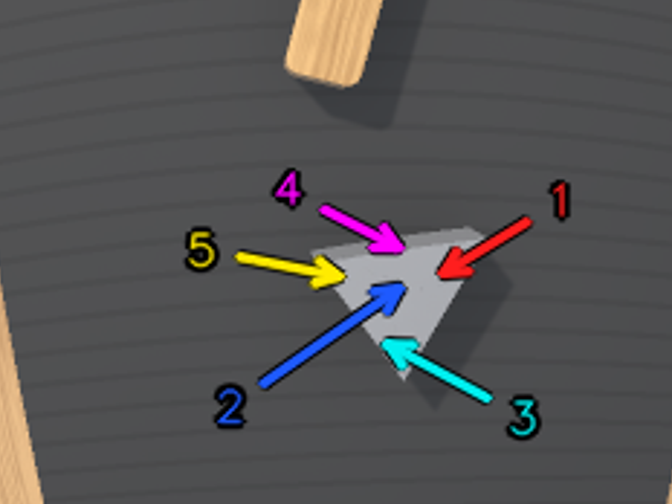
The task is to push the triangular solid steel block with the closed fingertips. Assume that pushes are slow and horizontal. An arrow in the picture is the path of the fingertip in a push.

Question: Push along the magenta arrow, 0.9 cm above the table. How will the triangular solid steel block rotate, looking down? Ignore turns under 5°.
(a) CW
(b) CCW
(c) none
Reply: a
